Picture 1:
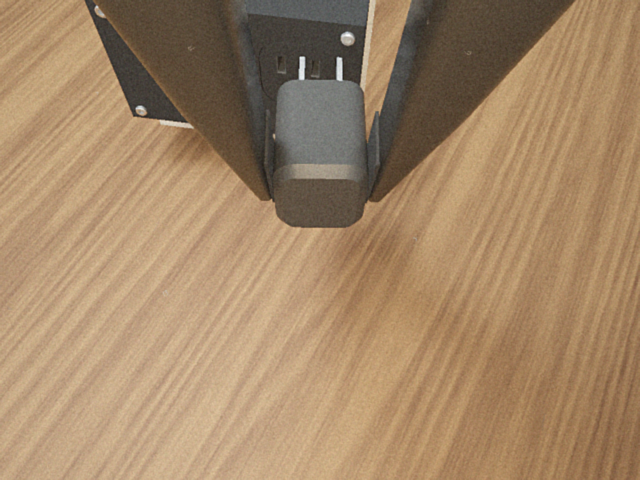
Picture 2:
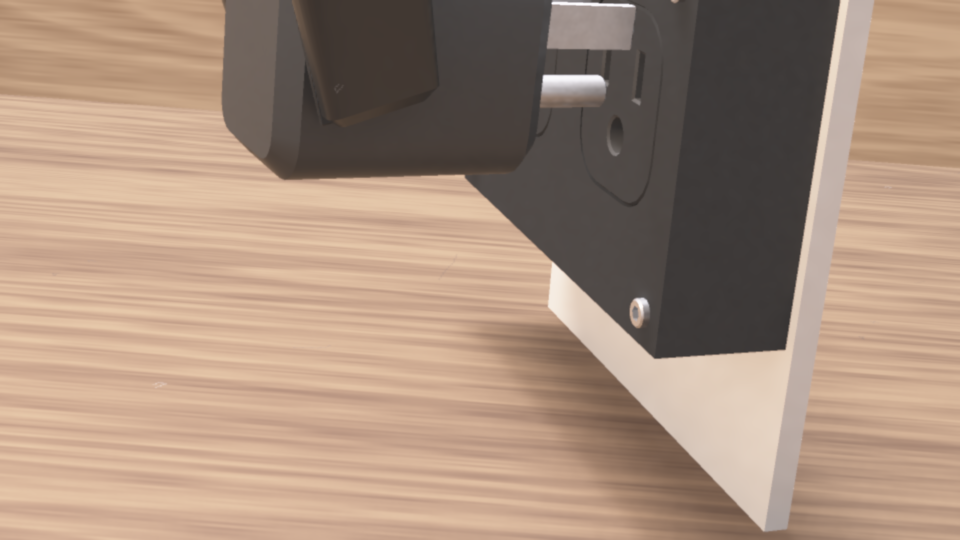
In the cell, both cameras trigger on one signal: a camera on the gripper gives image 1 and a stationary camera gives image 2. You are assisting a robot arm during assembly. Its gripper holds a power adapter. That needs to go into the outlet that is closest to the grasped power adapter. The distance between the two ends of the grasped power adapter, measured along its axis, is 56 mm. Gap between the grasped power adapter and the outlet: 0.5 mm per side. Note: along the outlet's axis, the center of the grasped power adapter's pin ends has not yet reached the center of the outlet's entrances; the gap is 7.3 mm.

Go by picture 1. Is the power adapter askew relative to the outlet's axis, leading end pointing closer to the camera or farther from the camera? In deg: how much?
3° farther

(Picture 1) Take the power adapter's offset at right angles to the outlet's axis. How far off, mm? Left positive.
-7.8 mm

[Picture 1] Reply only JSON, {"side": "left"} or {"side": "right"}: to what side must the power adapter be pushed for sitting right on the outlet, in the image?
{"side": "left"}

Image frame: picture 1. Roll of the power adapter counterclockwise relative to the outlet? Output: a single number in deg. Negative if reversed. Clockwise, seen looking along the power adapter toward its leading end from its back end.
0

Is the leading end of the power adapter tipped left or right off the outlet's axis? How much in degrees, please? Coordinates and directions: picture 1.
8° left

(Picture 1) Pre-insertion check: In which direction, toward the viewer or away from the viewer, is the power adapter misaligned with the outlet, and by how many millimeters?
Toward the viewer, 10.8 mm

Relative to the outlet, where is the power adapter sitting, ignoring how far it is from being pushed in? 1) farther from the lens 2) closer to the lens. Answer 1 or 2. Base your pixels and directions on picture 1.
2
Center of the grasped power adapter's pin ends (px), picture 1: (320, 75)
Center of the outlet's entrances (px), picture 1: (298, 77)
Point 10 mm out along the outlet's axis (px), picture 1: (293, 96)
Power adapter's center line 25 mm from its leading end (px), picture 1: (320, 128)
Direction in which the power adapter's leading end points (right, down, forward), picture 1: [0.00, -0.86, 0.51]
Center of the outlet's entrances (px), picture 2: (618, 99)
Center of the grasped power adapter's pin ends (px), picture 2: (605, 53)
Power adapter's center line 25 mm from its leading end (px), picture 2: (456, 50)
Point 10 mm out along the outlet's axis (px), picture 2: (560, 100)
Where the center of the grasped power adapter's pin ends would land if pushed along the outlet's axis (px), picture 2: (649, 53)
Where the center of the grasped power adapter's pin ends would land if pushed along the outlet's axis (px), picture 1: (323, 60)
